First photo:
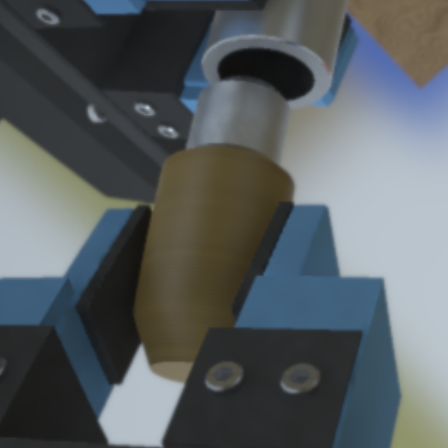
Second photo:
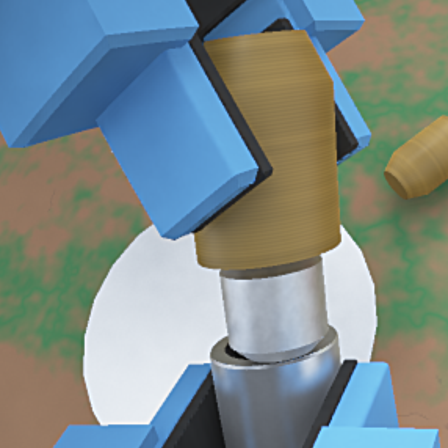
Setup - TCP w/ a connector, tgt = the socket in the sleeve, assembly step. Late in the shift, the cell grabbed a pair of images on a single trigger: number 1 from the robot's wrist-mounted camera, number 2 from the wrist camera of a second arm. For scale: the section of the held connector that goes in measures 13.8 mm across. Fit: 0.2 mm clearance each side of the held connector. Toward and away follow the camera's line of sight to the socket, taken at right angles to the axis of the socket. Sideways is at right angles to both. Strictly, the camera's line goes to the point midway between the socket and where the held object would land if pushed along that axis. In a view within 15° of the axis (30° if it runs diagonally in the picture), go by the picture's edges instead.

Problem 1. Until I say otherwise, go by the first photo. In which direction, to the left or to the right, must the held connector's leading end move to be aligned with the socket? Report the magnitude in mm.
right, 2.1 mm
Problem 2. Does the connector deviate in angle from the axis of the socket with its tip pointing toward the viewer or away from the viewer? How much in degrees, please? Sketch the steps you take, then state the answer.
Tip at [247, 94]
30 mm back along its center line: [208, 288]
If it were straight, that would be at [208, 288]
The difference has a component of 0.0 px toward the viewer
At about 2.4 px/mm, that's 0.0 / 2.4 = 0.0 mm
Its tail end leans asin(0.0 / 30) = 0° that way
Answer: 0°
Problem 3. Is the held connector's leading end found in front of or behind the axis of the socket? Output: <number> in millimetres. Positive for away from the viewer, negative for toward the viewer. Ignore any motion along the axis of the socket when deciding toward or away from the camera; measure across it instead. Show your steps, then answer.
The first photo: tip at [247, 94], socket at [265, 75]
The second photo: tip at [280, 349], socket at [273, 341]
Let g be the gap along the axis, d the offset away from the first photo's camera, and s the offset to the right in the first photo
s ≈ -2.1 mm
In the first photo it looks 3.1 mm out along the axis: 0.85 g + 0.53 d = 3.1
In the second photo it looks -1.2 mm out along the axis: 0.95 g - 0.27 d + 0.17 s = -1.2
Solving: g = 0.5 mm, d = 5.0 mm
Answer: 5.0
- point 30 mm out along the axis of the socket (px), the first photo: [226, 274]
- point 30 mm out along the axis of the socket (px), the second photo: [252, 129]
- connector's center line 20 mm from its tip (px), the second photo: [264, 204]
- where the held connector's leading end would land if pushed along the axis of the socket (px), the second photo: [281, 353]
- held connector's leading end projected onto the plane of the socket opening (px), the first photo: [247, 90]
